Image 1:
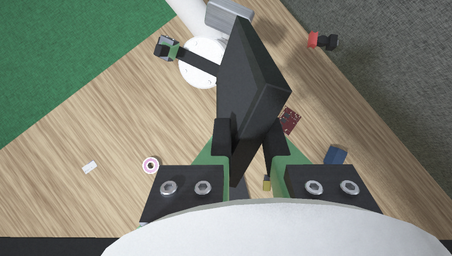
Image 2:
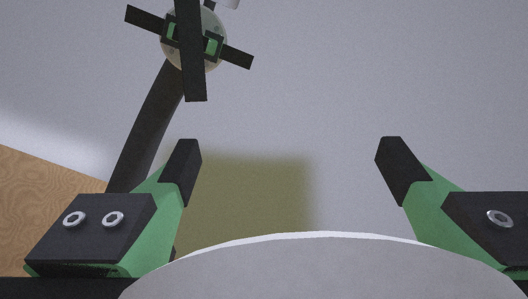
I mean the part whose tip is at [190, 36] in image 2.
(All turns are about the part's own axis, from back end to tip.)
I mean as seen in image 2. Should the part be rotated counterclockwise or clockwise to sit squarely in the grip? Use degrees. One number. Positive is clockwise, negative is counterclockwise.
21
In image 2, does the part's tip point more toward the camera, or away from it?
toward
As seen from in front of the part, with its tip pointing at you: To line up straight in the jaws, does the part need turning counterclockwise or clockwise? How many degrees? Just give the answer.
clockwise, 21°
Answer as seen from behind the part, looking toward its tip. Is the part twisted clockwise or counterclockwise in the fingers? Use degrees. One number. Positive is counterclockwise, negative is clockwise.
-21
